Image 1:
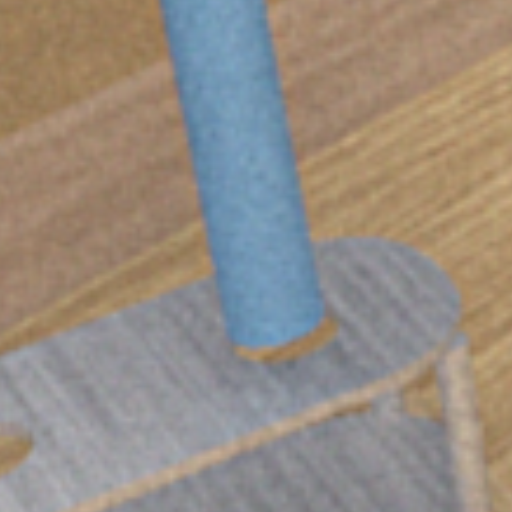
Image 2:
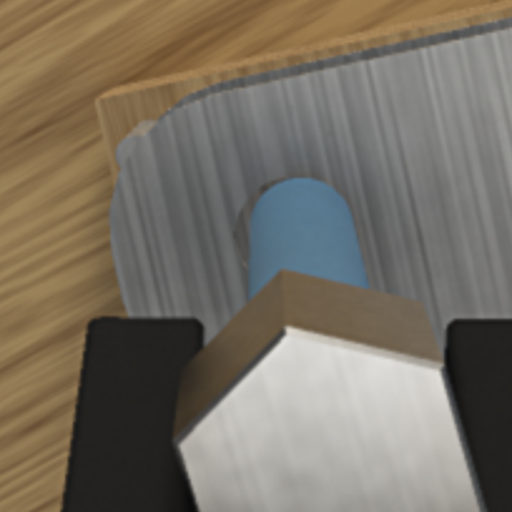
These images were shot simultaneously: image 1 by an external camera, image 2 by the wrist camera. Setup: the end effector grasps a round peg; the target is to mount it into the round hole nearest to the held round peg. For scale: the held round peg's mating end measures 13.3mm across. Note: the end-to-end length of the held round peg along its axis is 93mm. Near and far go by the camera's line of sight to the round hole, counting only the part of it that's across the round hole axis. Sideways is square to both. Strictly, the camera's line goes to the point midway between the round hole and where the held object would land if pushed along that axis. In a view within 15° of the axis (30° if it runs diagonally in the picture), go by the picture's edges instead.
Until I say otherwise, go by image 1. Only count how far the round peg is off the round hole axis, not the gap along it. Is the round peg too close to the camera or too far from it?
Too close
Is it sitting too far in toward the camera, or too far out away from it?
Too far in toward the camera
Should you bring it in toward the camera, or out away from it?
Out away from it
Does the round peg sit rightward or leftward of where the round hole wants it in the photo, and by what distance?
Leftward, 1.2 mm
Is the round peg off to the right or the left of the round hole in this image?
The left
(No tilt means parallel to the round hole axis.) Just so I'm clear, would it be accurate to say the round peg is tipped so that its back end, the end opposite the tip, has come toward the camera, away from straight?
No
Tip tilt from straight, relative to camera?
4.7° toward the camera.
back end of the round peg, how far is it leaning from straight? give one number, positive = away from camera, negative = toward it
+4.7°
